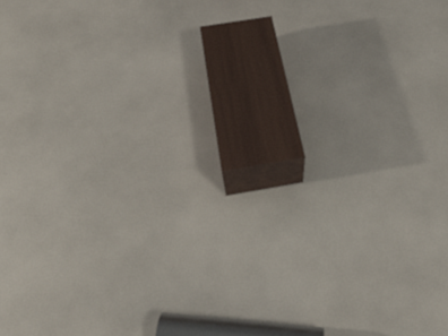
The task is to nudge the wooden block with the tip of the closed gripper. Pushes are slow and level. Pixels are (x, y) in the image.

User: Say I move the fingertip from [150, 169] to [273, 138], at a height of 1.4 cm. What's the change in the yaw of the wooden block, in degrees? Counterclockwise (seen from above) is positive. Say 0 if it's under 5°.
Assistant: 51
